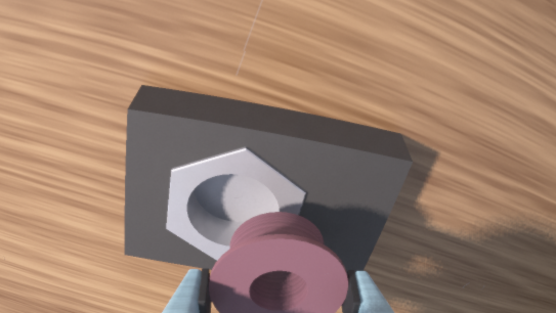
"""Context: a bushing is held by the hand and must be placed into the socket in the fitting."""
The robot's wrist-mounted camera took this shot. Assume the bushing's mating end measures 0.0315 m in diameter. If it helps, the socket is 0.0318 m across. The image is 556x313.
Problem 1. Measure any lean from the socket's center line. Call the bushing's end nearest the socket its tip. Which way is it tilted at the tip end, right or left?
left

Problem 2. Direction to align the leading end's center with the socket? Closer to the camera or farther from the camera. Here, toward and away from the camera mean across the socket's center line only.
closer

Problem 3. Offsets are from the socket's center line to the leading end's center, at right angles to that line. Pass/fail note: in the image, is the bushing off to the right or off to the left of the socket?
Off to the right

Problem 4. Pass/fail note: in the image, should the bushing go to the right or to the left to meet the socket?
To the left

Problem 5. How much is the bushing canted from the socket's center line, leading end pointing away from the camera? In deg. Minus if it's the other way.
1.0

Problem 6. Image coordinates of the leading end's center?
[277, 249]

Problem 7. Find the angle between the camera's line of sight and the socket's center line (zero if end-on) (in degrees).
39.2 degrees

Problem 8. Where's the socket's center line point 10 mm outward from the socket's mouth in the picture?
[230, 231]

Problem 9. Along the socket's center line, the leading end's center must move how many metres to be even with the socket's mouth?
0.010 m

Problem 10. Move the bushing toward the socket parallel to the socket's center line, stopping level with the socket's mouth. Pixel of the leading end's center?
[277, 229]
